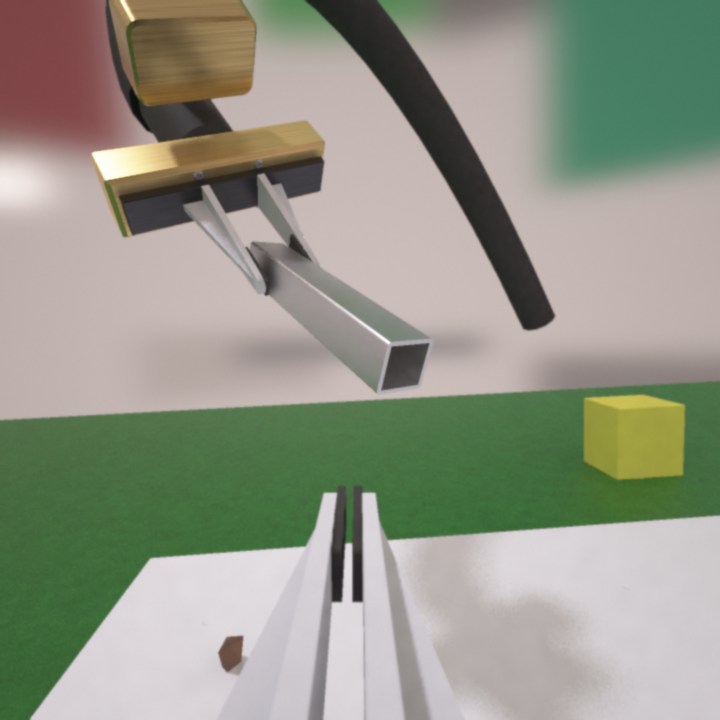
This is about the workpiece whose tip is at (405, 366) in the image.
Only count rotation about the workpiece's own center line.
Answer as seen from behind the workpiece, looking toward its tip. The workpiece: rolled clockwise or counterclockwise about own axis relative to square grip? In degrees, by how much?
counterclockwise, 18°
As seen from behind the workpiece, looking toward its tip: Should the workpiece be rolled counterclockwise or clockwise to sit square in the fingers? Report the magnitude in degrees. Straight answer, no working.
clockwise, 18°
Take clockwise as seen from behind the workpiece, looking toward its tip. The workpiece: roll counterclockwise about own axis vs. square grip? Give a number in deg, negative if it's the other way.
18
